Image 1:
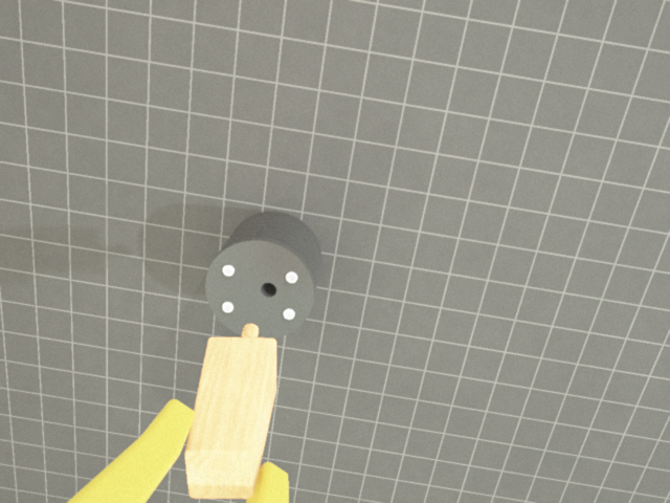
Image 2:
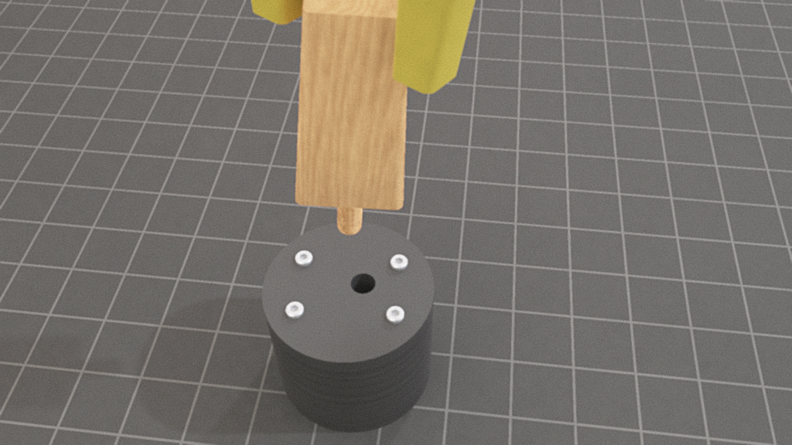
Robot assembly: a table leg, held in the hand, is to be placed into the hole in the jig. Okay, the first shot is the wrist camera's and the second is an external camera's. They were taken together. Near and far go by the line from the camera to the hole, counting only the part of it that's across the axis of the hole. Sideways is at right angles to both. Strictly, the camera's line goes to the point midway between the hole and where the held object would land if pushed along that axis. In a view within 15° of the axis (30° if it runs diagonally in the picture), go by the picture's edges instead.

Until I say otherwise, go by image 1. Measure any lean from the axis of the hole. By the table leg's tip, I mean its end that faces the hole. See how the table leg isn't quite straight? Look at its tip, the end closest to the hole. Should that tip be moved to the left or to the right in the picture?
Right
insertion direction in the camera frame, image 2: [0.01, 0.65, 0.76]
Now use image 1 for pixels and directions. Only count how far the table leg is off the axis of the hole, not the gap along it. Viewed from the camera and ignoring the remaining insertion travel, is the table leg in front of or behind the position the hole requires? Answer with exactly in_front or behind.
behind
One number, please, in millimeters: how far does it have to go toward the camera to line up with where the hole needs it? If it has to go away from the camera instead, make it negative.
+3.9 mm
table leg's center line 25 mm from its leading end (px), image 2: [351, 159]
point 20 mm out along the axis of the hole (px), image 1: [260, 311]
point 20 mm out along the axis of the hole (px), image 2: [359, 238]
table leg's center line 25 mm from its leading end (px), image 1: [242, 369]
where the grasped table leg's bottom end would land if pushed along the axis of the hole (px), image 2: [355, 293]
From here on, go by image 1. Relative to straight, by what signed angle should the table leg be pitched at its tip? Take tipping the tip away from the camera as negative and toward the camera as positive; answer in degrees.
-2°
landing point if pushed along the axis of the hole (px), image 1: [264, 296]
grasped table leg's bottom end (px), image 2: [349, 225]
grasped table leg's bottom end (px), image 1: [250, 329]
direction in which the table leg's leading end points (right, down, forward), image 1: [-0.02, -0.43, 0.90]
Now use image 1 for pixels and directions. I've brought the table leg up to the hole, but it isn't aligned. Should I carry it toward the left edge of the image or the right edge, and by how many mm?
The right edge, 0.7 mm
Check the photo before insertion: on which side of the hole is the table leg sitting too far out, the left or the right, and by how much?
The left, 0.7 mm
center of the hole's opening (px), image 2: [363, 283]
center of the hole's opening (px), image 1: [268, 289]
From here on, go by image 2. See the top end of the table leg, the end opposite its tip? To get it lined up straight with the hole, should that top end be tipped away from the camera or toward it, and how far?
Away from the camera, 4 degrees.
